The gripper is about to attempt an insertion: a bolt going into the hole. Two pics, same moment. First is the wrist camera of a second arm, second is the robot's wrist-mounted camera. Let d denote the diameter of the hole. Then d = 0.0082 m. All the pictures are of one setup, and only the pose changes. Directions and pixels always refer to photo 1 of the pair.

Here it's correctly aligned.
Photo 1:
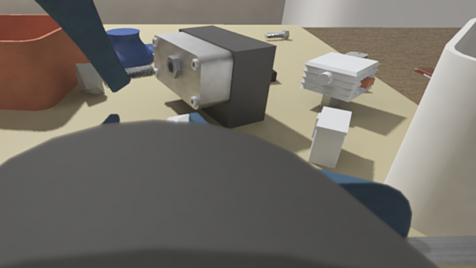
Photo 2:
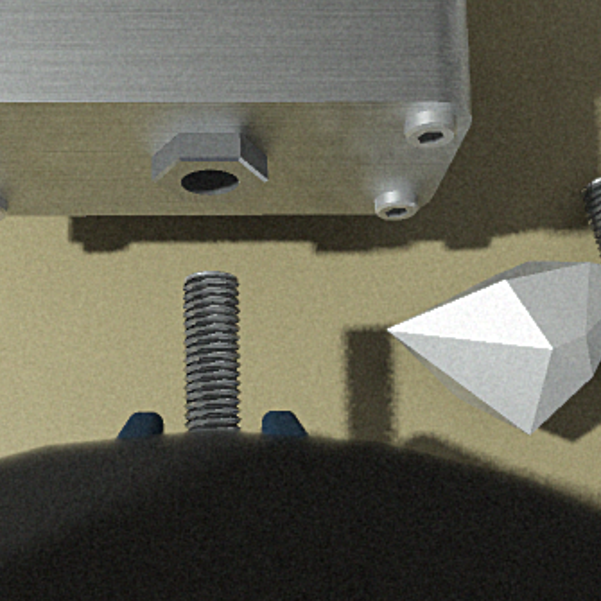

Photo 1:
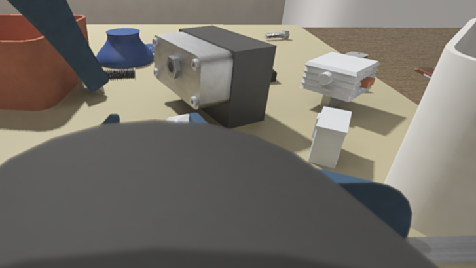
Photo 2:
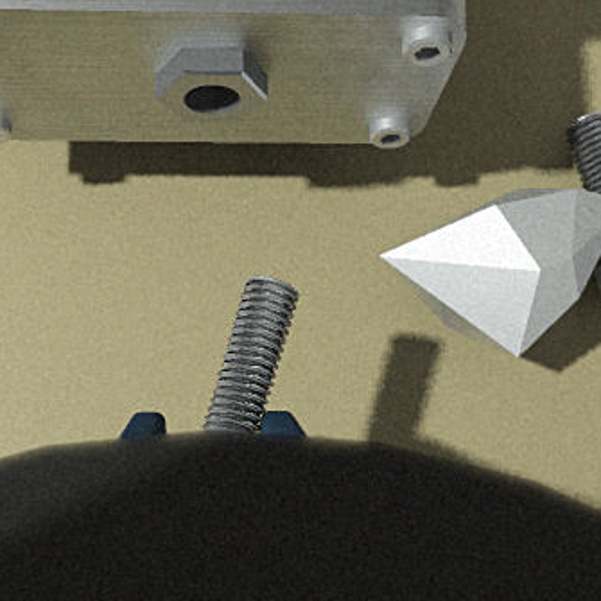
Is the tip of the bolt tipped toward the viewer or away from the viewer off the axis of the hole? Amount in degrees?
16° toward

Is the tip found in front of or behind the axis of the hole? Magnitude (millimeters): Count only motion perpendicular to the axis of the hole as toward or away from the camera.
8.4 mm in front
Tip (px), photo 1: [135, 74]
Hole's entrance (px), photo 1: [170, 67]
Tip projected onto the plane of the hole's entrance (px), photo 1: [175, 67]

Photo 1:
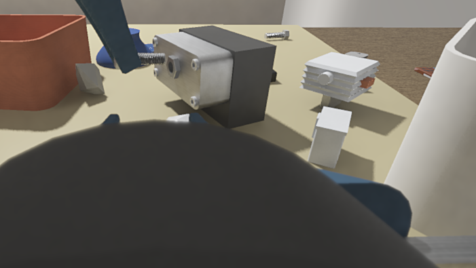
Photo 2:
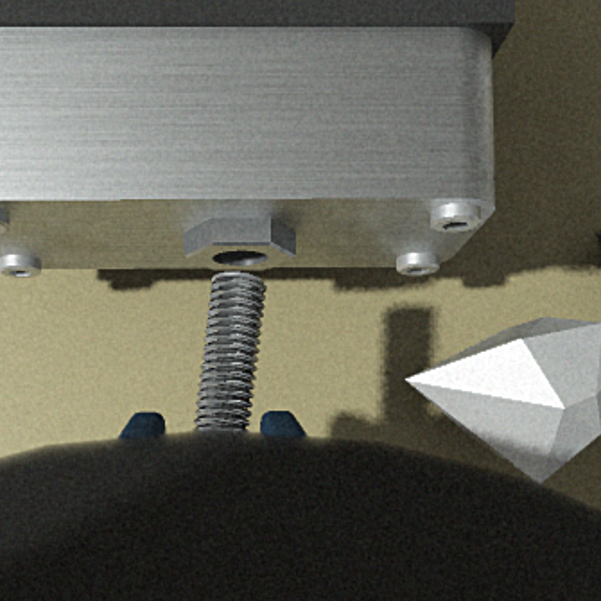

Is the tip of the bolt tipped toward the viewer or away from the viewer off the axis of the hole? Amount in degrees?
5° toward

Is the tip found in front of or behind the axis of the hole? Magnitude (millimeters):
1.7 mm in front
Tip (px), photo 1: [163, 59]
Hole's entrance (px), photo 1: [170, 67]
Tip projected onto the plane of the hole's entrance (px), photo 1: [170, 58]

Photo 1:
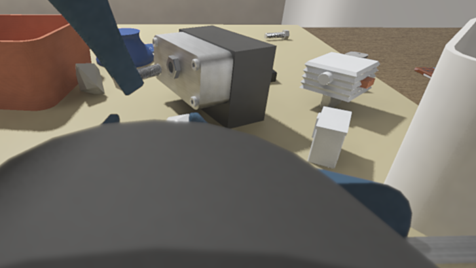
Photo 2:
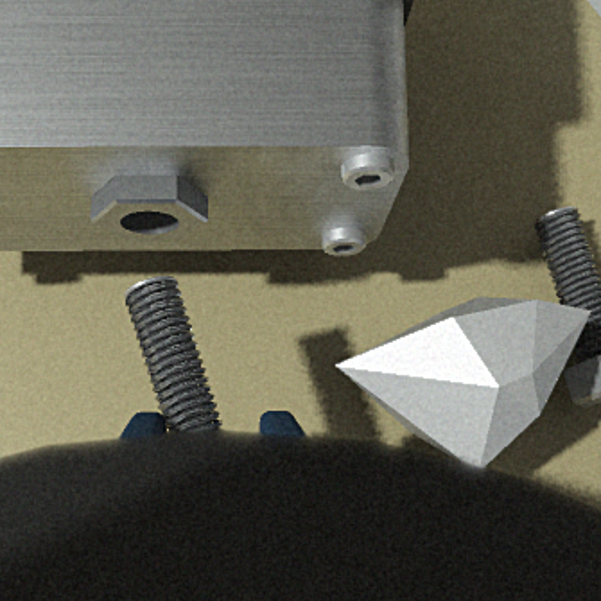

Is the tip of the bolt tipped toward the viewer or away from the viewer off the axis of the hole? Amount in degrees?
16° away

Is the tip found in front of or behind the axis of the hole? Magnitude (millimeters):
0.0 mm
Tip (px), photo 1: [158, 69]
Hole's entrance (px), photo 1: [170, 67]
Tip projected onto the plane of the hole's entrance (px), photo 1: [170, 67]
